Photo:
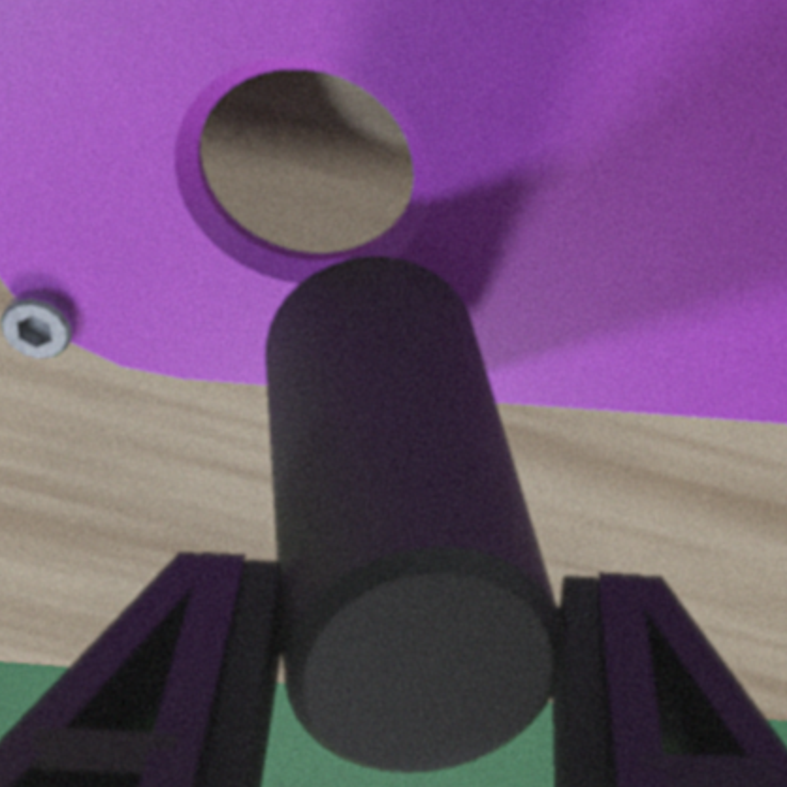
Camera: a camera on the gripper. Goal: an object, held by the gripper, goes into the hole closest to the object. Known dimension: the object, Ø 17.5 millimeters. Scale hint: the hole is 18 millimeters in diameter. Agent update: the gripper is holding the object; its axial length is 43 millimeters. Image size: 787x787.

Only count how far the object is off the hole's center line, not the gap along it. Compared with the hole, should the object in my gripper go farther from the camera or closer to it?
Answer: It should go closer to the camera.

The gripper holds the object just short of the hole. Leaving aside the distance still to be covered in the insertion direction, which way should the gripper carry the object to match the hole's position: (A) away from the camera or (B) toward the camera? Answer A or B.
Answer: B

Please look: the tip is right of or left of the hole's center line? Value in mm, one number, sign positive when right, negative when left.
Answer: 9.4

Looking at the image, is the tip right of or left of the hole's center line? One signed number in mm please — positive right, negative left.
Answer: 9.4

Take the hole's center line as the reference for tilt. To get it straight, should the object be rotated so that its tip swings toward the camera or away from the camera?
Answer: Toward the camera

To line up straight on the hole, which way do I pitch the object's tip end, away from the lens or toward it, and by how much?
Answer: Toward the lens, 9.4°

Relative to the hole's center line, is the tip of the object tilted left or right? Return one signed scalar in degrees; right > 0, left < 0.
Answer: -10.9

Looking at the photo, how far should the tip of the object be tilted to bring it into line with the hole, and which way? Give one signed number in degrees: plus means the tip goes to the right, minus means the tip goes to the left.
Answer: 10.9°
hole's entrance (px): (302, 175)
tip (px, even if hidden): (370, 344)
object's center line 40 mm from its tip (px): (423, 645)
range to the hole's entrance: 13.8 cm
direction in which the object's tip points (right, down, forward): [-0.19, -0.45, 0.87]
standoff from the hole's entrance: 4.9 mm
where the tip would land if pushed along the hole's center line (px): (378, 312)
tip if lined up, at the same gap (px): (291, 205)
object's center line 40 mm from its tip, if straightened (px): (279, 697)
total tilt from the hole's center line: 14.4 deg
